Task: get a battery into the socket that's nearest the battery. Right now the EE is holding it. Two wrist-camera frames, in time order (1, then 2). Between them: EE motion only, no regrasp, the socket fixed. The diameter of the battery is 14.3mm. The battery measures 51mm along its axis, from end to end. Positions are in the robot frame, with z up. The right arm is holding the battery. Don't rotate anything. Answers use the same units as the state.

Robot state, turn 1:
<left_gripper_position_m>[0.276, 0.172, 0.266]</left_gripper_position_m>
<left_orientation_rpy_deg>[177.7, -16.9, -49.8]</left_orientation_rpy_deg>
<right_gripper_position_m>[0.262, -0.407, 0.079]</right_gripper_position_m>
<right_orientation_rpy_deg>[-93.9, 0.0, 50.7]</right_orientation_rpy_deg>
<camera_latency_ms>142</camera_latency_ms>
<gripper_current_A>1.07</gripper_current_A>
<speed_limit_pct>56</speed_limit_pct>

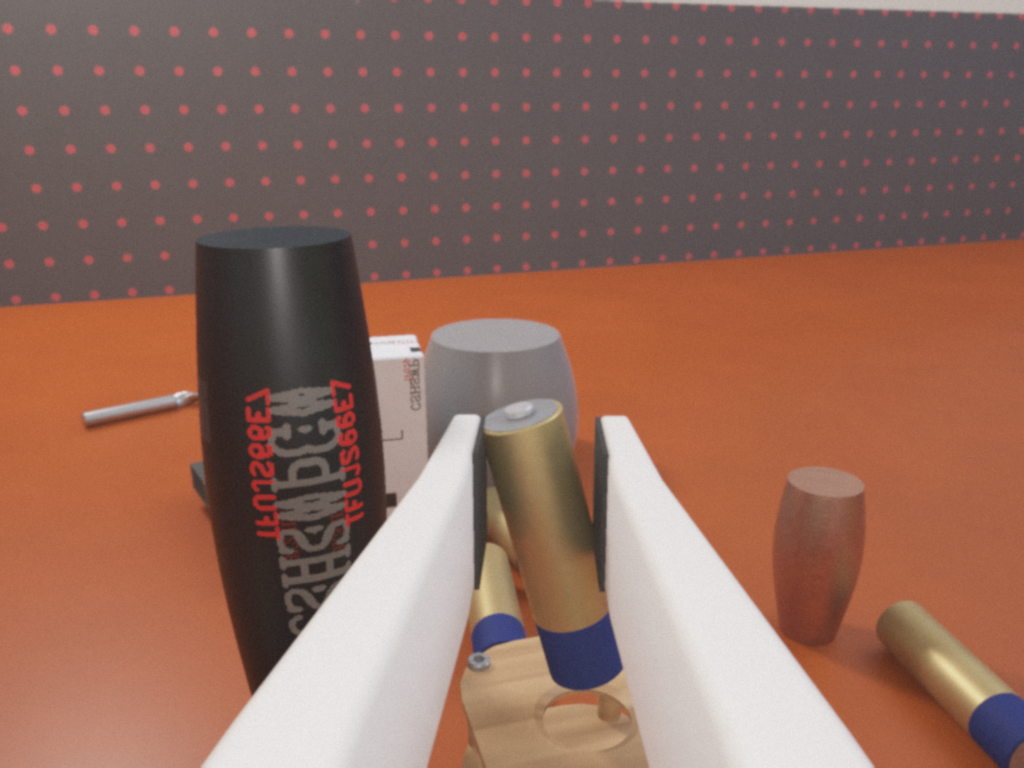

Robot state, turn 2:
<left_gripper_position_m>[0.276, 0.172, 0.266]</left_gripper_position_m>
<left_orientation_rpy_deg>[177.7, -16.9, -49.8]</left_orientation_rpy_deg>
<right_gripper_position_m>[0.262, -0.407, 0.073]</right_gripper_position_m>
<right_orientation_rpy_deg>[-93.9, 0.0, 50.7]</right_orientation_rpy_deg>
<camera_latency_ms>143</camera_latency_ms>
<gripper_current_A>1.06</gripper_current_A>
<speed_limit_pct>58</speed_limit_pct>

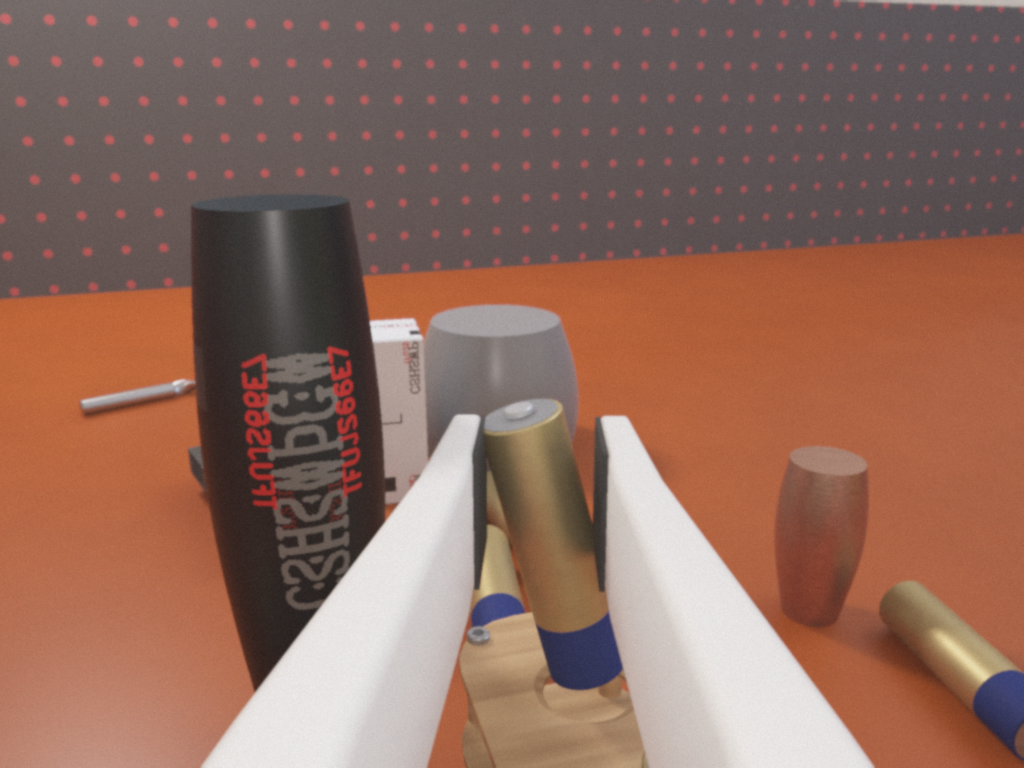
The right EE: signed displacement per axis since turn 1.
[0.000, 0.000, -0.006]

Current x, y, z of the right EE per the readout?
[0.262, -0.407, 0.073]

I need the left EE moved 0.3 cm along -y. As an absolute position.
[0.276, 0.169, 0.266]
